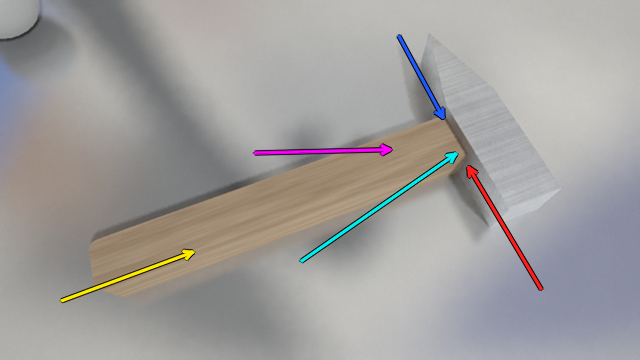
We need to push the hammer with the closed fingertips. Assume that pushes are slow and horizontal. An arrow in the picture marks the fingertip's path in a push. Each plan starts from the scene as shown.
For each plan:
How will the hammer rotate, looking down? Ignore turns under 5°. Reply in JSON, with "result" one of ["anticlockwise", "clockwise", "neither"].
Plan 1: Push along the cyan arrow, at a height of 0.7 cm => {"result": "clockwise"}
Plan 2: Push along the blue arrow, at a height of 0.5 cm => {"result": "clockwise"}
